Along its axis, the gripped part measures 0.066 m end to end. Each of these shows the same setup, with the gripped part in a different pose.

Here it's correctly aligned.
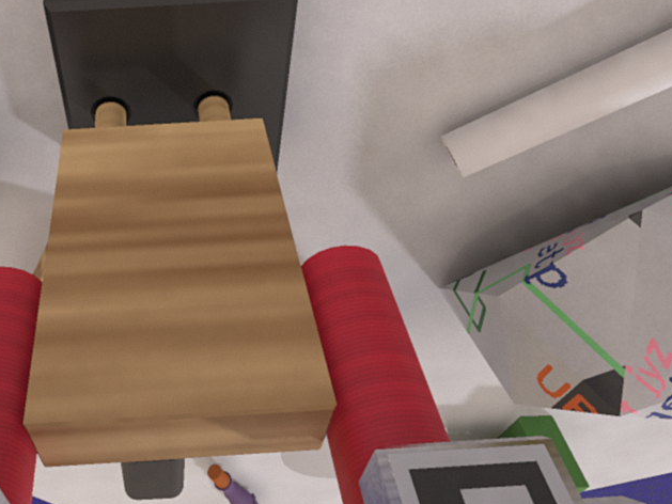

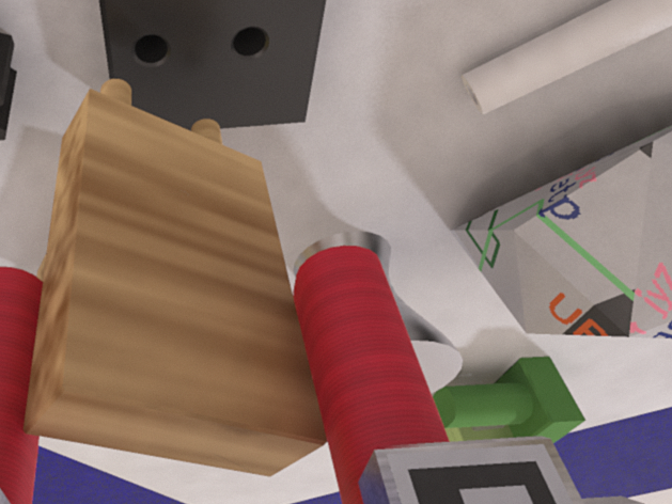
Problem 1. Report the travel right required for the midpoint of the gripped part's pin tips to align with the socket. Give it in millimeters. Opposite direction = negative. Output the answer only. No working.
9.7

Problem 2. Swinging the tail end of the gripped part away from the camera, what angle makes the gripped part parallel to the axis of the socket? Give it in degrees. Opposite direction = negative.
3

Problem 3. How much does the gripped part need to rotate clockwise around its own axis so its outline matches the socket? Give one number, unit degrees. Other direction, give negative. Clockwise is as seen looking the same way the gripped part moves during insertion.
-32

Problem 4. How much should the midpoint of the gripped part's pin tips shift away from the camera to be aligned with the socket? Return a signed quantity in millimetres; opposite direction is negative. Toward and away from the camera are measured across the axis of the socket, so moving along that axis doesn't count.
-5.6
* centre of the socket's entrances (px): (200, 47)

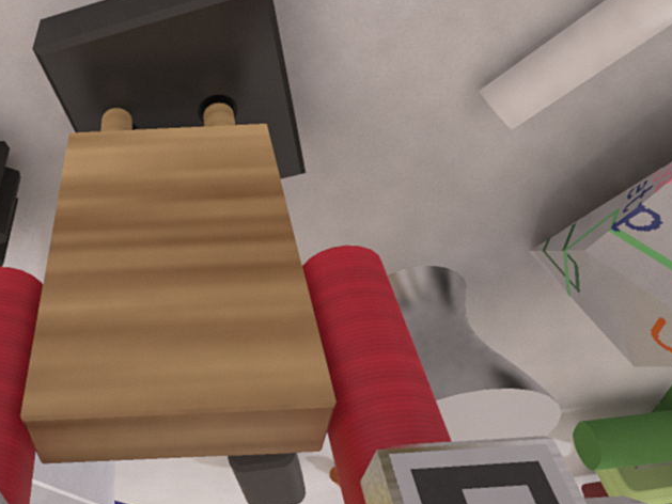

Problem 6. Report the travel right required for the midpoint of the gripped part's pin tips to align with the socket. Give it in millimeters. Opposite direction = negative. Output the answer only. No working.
0.3

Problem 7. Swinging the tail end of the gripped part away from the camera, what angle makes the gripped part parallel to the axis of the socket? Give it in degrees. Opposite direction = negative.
0

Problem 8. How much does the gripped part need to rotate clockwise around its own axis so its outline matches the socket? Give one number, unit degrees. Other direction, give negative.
-14

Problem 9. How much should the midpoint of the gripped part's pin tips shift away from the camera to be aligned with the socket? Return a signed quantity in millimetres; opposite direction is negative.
2.2
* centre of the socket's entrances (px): (169, 123)
